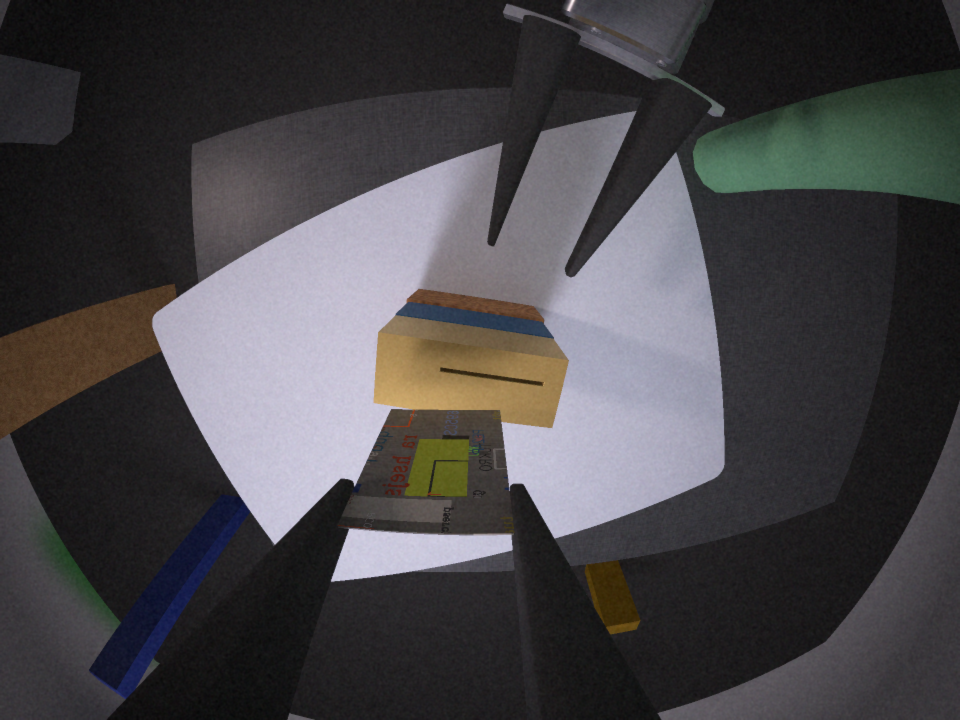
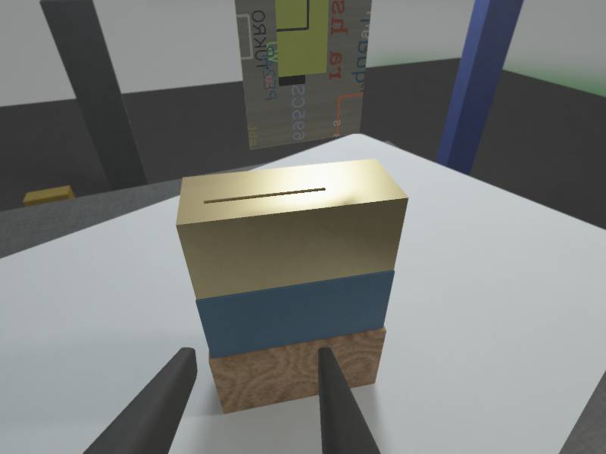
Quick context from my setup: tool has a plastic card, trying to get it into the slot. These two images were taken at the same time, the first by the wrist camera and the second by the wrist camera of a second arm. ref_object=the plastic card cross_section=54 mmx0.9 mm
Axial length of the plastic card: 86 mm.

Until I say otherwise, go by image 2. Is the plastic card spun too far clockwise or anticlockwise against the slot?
anticlockwise
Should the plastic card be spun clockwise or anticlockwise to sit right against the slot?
clockwise
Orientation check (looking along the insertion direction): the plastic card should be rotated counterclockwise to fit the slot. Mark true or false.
False
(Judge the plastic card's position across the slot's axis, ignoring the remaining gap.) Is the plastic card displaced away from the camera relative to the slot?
Yes
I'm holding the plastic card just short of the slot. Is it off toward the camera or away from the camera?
It's off away from the camera.
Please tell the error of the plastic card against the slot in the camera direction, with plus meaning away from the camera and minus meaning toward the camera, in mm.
+17 mm
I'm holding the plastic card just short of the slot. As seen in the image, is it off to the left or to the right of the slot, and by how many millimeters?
To the right, 20 mm
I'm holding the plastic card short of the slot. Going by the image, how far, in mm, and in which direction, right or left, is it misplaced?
20 mm, right
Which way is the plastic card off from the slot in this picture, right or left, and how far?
Right, 20 mm
